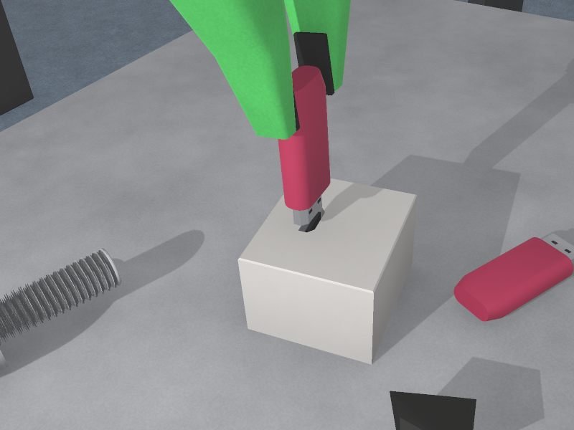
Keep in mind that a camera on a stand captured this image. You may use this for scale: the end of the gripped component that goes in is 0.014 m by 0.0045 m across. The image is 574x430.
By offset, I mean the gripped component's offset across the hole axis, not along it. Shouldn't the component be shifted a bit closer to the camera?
No
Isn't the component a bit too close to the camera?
Yes
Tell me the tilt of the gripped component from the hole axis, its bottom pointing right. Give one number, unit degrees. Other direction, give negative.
1
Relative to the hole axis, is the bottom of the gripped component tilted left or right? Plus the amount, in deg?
1° right
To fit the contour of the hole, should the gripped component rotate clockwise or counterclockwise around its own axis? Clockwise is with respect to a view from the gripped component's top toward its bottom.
counterclockwise
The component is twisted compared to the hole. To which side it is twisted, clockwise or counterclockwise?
Clockwise
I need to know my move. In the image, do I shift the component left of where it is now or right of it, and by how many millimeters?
Right of it, 1.0 mm
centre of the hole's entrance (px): (313, 219)
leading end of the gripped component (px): (309, 214)
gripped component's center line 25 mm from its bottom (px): (304, 152)
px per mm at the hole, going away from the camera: 1.8
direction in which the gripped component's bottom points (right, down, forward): [0.08, 0.78, 0.63]
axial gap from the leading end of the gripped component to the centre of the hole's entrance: 4.7 mm
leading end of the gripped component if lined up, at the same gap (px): (312, 208)
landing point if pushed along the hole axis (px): (310, 224)
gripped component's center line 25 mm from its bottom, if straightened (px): (306, 152)
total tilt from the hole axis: 1°
